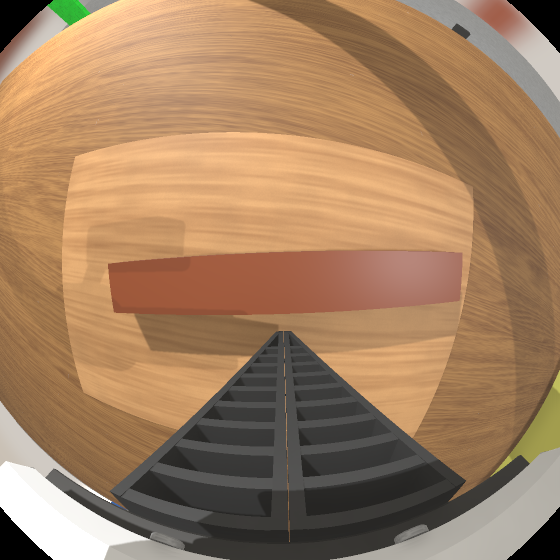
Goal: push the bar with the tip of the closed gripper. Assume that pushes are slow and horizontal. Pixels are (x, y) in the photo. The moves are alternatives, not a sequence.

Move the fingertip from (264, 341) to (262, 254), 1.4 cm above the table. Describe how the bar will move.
It slides, and turns clockwise by about 20° (seen from above).

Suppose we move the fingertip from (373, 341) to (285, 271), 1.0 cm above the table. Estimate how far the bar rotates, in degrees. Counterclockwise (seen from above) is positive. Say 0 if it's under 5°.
9

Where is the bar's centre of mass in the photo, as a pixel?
(289, 280)
